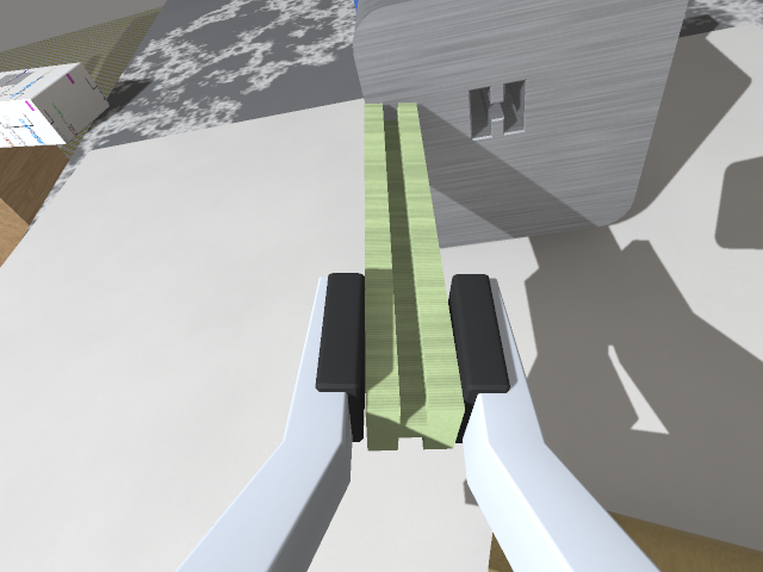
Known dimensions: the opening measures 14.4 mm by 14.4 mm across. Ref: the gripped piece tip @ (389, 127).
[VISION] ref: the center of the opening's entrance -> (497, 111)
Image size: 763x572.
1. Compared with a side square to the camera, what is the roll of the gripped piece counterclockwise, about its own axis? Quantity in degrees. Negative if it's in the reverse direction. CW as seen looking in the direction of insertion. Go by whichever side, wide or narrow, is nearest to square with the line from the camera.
-5

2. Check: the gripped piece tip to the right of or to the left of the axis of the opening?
Left

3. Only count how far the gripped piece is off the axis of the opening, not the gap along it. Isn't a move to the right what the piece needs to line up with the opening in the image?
Yes

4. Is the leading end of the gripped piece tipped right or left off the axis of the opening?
Left

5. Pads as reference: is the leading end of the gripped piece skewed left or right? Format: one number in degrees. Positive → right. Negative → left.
-2

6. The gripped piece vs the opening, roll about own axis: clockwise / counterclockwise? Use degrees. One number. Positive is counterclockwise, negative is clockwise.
-11

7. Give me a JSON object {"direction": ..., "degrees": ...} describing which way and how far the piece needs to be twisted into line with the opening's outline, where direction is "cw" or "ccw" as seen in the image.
{"direction": "ccw", "degrees": 11}
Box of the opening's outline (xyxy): [470, 81, 525, 139]
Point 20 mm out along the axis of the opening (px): (510, 152)
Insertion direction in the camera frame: [0.01, -0.76, 0.65]
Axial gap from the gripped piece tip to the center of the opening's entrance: 1.7 mm
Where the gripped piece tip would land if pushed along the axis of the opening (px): (389, 124)
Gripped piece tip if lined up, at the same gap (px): (498, 114)
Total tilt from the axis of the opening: 2°
